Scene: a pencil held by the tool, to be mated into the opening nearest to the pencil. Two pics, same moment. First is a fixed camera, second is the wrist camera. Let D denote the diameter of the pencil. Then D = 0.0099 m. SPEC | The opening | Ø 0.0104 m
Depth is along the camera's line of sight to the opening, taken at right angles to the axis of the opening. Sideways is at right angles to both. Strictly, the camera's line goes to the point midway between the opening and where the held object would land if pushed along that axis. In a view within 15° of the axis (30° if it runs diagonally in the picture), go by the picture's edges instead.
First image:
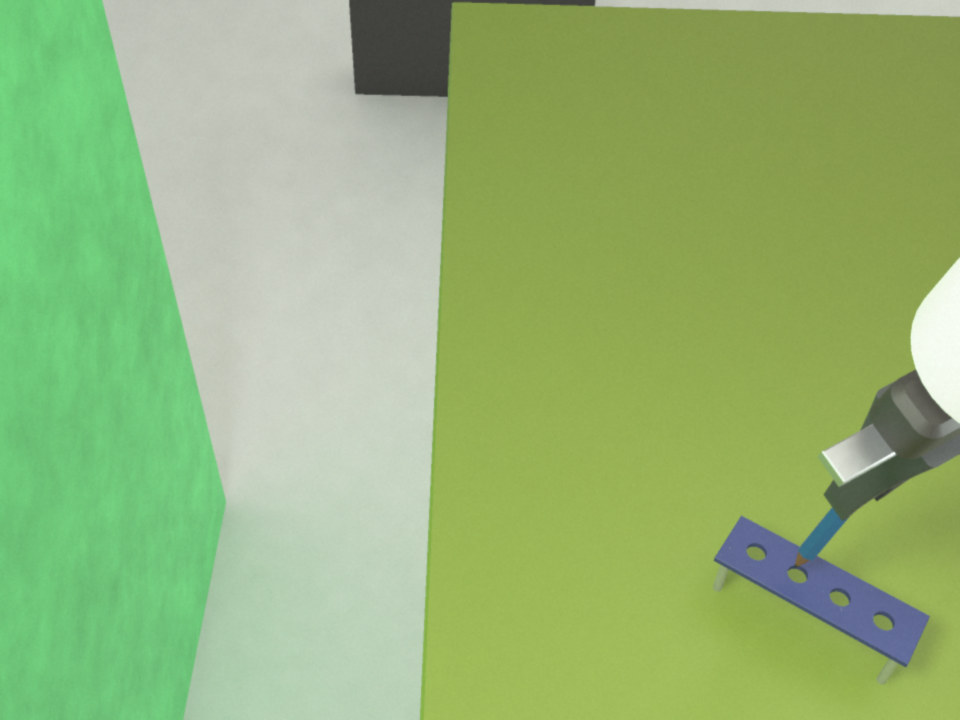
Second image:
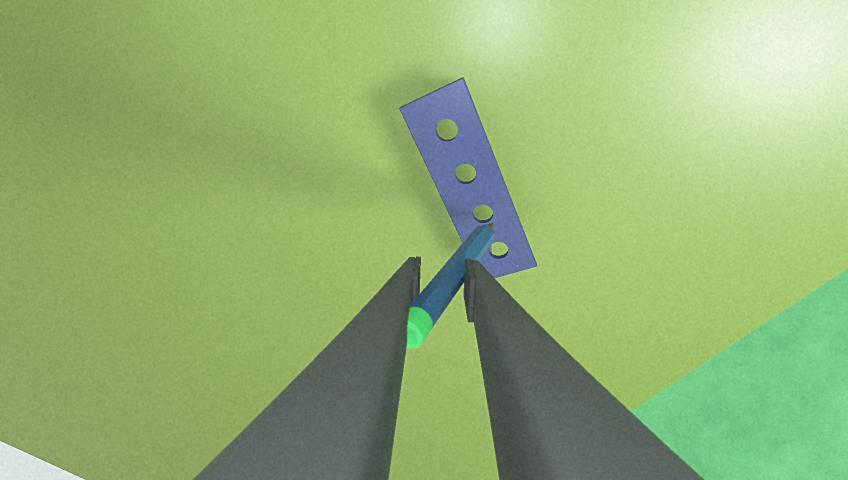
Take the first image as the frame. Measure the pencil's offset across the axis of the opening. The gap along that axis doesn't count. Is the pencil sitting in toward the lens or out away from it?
in
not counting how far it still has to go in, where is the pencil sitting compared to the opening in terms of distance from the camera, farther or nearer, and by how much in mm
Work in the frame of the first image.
nearer, 4.3 mm
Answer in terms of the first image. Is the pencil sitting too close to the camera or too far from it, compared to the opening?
Too close
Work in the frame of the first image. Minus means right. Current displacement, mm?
2.6 mm
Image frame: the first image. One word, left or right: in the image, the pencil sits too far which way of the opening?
left
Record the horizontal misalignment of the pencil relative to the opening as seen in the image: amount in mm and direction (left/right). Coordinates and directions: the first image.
2.6 mm left
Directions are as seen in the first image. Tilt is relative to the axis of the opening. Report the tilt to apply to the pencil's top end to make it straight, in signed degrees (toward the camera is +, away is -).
+11°
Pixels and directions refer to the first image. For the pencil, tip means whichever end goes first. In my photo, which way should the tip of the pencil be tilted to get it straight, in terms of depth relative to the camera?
Away from the camera
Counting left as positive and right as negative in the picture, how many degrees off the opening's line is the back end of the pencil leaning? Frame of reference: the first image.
-11°
